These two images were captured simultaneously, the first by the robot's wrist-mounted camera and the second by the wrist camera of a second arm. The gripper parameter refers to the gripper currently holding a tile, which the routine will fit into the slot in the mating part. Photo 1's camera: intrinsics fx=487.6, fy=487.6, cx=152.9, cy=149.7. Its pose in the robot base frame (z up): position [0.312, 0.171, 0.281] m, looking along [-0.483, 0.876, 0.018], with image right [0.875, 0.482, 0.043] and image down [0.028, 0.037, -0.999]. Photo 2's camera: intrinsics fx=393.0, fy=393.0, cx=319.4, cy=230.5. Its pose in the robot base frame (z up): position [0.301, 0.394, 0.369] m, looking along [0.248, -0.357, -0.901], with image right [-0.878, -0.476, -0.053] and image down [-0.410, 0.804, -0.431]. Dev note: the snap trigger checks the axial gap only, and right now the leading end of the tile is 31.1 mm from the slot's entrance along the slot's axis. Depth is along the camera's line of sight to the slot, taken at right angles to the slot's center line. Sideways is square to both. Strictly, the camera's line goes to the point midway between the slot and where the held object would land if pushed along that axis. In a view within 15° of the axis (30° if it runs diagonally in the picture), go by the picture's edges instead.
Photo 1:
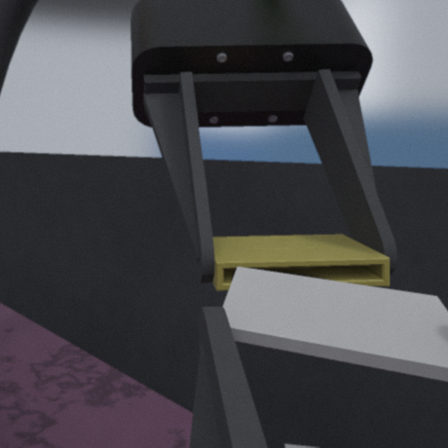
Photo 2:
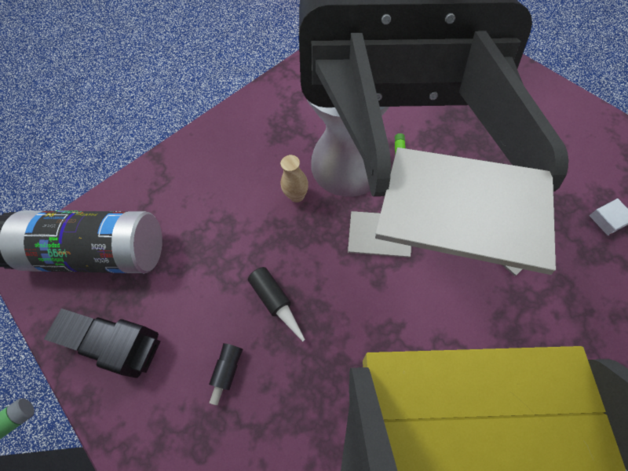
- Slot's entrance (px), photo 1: (303, 274)
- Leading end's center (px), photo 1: (331, 285)
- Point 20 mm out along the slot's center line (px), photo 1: (323, 292)
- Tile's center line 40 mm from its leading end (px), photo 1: (342, 349)
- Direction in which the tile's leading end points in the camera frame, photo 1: [0.28, -0.10, 0.95]
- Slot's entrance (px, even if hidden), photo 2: (469, 352)
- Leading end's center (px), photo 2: (460, 253)
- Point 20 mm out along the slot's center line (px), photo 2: (456, 291)
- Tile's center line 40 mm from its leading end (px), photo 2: (470, 166)
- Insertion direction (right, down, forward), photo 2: [0.03, 0.88, -0.48]
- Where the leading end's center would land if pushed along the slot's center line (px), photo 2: (481, 348)
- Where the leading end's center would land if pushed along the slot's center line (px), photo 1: (298, 259)

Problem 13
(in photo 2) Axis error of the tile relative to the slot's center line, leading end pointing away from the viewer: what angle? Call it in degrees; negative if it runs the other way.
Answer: -10

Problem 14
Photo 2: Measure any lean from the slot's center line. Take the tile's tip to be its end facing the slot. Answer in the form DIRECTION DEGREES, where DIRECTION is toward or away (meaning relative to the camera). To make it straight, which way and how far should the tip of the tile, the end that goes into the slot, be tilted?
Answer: away 10

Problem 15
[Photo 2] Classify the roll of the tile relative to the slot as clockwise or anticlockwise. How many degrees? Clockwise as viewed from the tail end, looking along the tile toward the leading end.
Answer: Clockwise, 5°

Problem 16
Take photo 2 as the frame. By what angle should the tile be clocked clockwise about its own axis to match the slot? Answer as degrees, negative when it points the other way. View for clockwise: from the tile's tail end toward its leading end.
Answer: -5

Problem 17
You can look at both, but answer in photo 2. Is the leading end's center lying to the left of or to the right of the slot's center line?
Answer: Right

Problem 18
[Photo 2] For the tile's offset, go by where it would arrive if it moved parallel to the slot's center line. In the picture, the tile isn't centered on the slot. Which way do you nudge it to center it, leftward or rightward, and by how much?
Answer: Leftward, 3.8 mm

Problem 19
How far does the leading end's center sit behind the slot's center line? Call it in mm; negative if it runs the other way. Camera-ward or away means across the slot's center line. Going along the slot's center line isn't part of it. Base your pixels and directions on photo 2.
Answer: -4.6

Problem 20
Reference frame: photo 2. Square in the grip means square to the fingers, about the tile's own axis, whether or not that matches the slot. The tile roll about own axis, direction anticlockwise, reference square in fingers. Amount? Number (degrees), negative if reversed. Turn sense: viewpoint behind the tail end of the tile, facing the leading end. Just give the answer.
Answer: -4

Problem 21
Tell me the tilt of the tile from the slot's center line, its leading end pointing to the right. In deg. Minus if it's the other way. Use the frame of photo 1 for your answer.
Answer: +18

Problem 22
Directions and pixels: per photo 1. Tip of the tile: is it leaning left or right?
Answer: Right.
